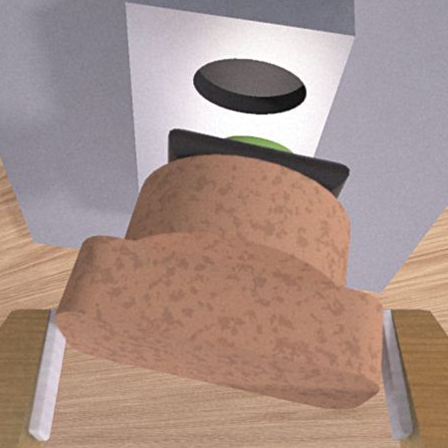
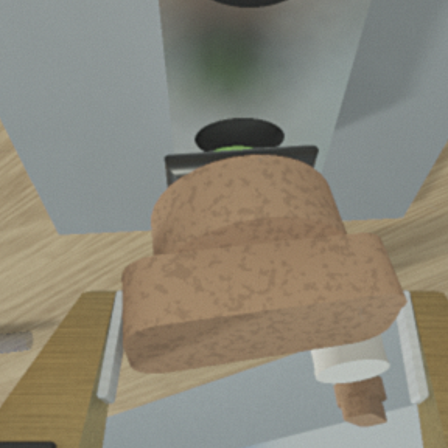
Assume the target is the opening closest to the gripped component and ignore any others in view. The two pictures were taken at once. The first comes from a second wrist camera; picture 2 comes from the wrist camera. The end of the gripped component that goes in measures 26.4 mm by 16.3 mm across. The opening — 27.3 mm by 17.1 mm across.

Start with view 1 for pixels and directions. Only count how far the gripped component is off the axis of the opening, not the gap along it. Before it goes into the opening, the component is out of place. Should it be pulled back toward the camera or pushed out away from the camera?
Pulled back
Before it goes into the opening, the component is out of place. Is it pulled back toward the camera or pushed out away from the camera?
Pushed out
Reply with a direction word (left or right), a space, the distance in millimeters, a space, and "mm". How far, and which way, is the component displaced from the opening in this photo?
right 3.4 mm
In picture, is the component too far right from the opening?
Yes
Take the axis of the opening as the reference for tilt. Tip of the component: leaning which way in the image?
Right
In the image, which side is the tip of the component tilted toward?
Right
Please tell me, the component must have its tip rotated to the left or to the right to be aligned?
To the left.
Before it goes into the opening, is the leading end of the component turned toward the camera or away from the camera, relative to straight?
toward
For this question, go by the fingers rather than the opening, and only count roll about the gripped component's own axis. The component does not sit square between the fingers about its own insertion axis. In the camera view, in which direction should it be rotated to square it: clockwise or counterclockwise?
Counterclockwise
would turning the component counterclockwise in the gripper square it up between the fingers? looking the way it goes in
yes
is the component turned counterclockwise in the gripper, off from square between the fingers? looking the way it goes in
no
